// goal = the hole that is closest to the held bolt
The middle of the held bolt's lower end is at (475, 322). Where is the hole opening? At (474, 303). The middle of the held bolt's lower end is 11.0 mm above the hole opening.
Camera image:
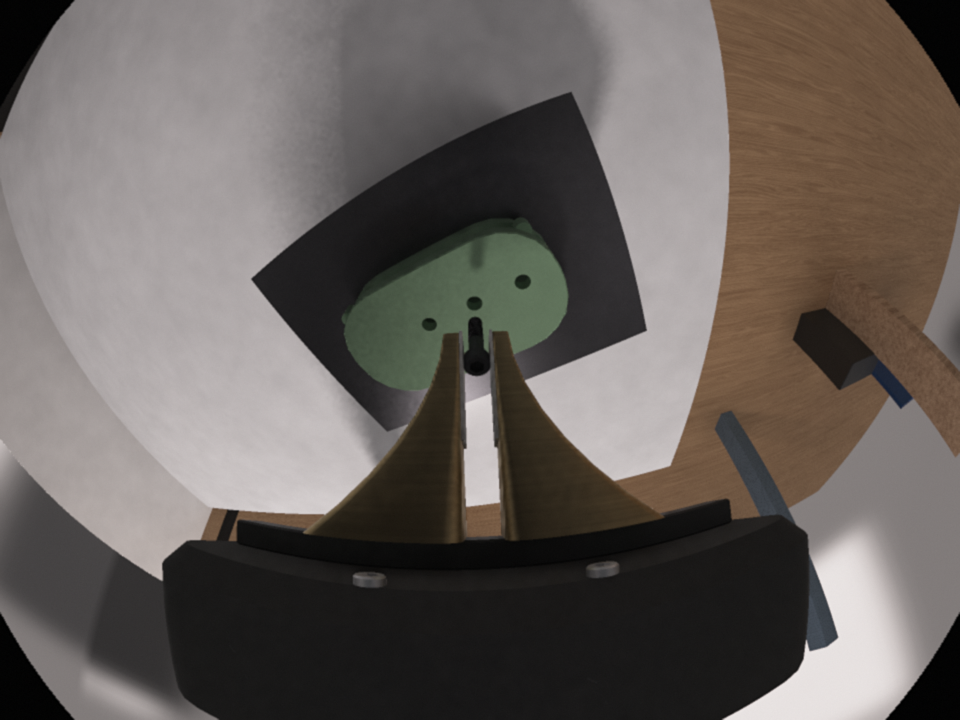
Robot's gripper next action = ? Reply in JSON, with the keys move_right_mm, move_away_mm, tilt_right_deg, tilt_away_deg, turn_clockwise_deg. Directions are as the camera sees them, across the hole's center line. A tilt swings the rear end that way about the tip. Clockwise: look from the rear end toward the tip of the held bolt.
{"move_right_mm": 0.0, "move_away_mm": 0.0, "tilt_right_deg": 0, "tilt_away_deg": 0, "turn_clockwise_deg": 0}
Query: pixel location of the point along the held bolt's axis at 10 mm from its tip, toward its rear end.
(476, 343)
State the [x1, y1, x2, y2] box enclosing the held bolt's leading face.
[467, 316, 482, 328]
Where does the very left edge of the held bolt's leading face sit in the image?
(467, 322)
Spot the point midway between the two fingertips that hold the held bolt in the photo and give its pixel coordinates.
(475, 339)
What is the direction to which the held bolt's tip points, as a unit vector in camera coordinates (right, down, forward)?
[-0.03, -0.61, 0.79]
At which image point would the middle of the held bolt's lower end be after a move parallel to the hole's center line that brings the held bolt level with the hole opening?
(474, 303)
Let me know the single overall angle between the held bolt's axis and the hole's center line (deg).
0
